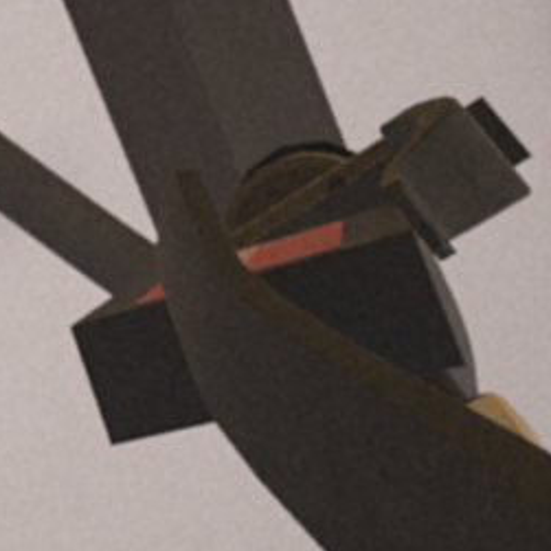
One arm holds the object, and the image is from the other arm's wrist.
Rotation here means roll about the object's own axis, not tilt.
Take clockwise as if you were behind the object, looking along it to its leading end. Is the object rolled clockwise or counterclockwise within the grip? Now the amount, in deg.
15.9° counterclockwise

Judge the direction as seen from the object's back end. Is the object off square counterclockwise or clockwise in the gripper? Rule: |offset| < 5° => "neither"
counterclockwise

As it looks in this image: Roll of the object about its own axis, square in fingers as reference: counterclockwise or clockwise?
clockwise
